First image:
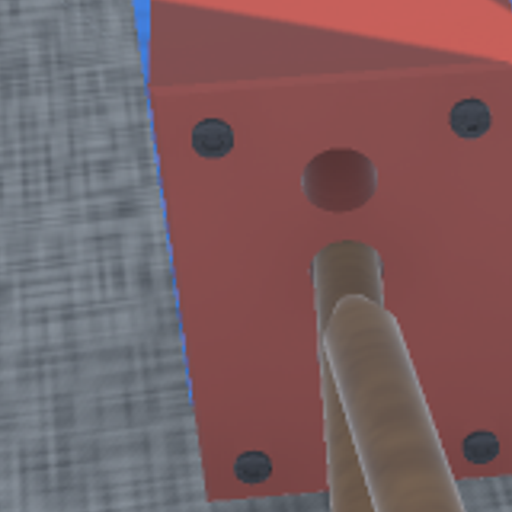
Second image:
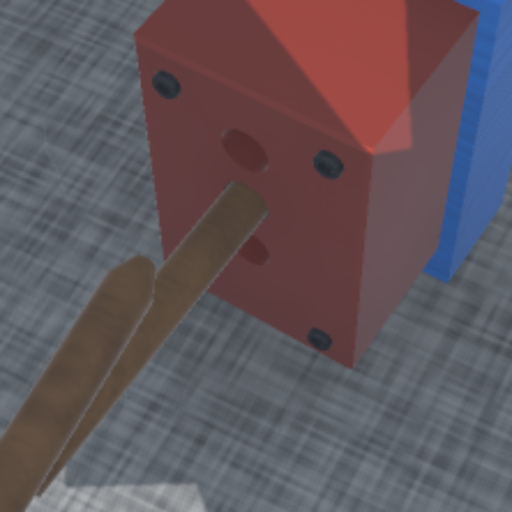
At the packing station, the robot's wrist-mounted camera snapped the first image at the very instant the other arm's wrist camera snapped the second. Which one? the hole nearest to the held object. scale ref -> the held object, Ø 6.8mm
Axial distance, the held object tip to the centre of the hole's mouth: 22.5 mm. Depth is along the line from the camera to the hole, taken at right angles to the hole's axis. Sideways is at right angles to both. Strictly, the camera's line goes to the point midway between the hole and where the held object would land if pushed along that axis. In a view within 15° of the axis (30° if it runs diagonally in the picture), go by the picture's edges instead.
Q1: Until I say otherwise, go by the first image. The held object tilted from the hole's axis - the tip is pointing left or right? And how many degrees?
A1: 8° left
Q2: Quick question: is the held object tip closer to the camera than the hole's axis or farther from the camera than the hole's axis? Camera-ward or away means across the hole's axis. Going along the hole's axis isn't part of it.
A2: closer
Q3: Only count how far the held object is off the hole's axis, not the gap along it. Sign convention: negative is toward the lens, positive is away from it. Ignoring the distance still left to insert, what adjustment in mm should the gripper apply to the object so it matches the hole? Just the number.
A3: 1
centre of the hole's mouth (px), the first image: (339, 180)
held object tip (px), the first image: (352, 308)
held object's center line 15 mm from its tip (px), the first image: (387, 413)
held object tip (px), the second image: (144, 263)
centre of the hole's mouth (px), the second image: (244, 150)
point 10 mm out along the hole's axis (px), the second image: (201, 201)
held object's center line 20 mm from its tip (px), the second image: (63, 392)
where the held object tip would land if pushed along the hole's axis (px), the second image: (244, 144)
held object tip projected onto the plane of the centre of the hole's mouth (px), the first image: (339, 169)
